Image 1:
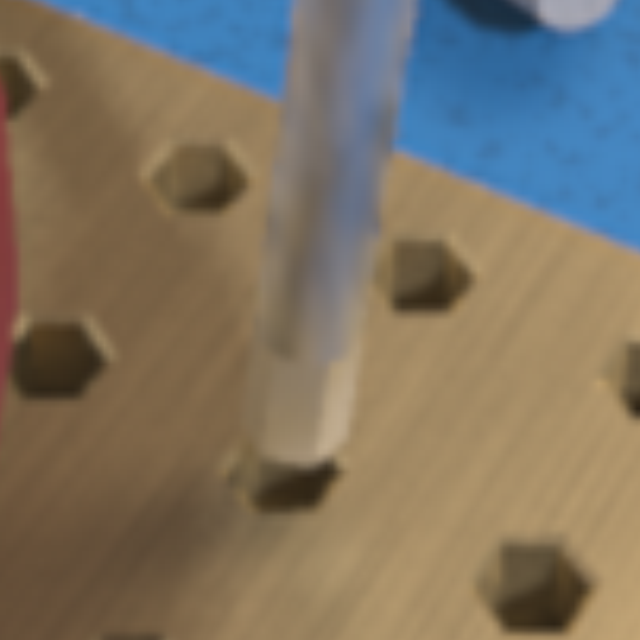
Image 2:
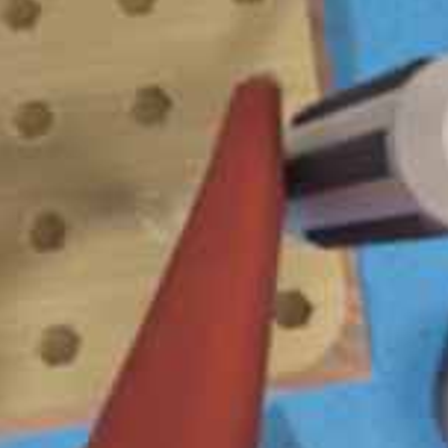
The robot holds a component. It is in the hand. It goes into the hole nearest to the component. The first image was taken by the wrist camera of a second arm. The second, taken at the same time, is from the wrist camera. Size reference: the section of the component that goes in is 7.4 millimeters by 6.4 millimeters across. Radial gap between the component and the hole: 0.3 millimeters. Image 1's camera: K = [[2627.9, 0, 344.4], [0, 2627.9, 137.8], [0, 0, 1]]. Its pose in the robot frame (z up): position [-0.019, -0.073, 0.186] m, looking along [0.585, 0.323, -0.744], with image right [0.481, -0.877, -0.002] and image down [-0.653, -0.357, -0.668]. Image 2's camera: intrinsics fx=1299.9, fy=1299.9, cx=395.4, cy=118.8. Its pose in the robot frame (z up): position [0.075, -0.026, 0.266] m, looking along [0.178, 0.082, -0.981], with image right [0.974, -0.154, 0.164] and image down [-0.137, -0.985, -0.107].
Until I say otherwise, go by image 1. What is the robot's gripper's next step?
Tilt the component's top 7 degrees left and 11 degrees toward the camera, pivoting on its tip. Turn it 8 degrees counterclockwise, as seen from its top. Move the component 1 mm left and 1 mm away from the camera. Then push it straight in.
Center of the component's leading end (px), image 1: (293, 435)
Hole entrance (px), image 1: (284, 466)
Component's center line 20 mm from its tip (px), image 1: (325, 211)
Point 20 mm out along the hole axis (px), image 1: (279, 290)
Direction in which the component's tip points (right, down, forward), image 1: [-0.11, 0.79, 0.60]
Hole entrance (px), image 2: (163, 215)
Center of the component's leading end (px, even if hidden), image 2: (160, 221)
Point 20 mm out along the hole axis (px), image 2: (161, 211)
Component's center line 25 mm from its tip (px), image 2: (195, 212)
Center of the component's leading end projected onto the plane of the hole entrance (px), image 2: (161, 221)
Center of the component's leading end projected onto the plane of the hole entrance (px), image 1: (294, 477)
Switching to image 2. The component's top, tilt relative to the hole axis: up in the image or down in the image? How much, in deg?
1 degree up
